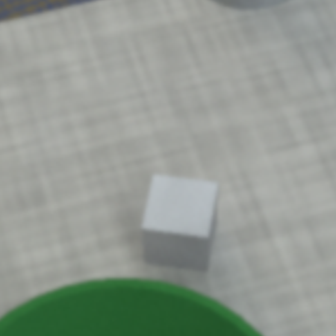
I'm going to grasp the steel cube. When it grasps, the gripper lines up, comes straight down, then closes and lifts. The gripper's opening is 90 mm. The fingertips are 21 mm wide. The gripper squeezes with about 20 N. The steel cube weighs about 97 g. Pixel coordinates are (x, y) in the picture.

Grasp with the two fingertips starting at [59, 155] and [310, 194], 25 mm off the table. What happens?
The fingers miss it, and close on air.
